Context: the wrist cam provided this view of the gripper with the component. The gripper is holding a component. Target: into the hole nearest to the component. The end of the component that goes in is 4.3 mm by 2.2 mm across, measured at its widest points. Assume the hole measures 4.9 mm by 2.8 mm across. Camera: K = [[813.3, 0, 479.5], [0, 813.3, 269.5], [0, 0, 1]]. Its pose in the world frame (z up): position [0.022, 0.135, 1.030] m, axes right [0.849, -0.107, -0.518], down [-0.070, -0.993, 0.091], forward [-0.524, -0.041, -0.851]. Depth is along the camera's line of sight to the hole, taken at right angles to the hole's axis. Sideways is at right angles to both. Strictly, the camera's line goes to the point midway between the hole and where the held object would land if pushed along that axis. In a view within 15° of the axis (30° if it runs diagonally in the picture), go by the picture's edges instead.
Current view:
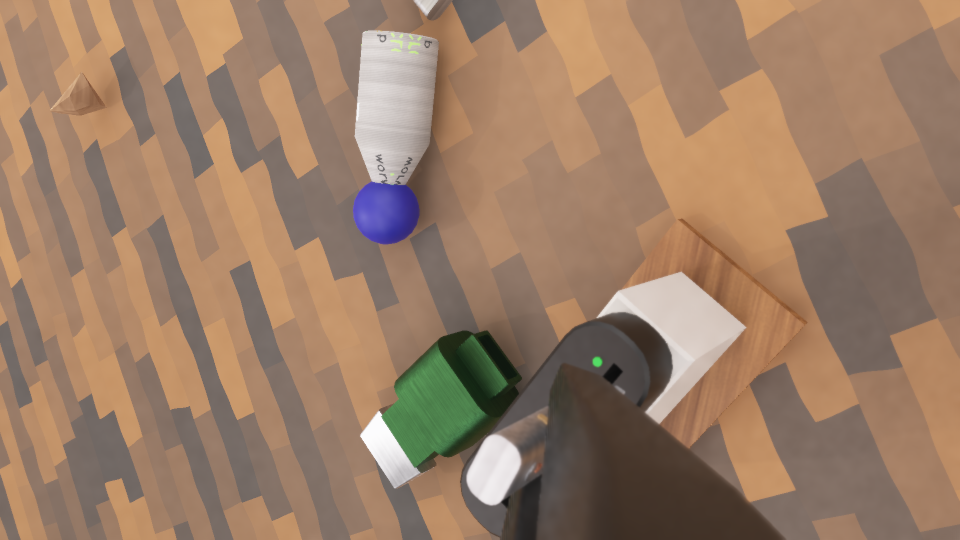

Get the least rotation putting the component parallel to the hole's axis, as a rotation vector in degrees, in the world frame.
[0, 0, 0]

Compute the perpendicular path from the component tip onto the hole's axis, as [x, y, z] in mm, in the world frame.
[-4.6, 2.5, 0.0]

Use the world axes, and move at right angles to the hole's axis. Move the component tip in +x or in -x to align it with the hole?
-x

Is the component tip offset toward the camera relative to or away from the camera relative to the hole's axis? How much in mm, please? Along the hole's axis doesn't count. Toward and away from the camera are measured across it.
Toward, 3.0 mm

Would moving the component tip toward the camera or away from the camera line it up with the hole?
Away

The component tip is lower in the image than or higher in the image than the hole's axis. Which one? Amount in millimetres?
Lower, 4.3 mm

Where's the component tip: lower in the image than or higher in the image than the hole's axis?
Lower

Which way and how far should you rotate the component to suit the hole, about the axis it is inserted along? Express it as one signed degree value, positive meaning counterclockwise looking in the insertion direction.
-9°

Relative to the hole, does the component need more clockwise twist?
Yes.

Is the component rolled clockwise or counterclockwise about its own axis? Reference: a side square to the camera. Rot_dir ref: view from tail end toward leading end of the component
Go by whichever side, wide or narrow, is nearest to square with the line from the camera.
Counterclockwise
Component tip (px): (616, 396)
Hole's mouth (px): (611, 374)
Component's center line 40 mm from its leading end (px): (522, 452)
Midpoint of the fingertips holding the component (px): (557, 422)
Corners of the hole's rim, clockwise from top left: (613, 362), (623, 371), (610, 387), (600, 378)
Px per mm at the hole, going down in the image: 4.7
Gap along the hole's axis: 9.7 mm
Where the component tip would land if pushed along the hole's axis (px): (633, 386)
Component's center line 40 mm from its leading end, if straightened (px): (522, 452)
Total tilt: 0 degrees
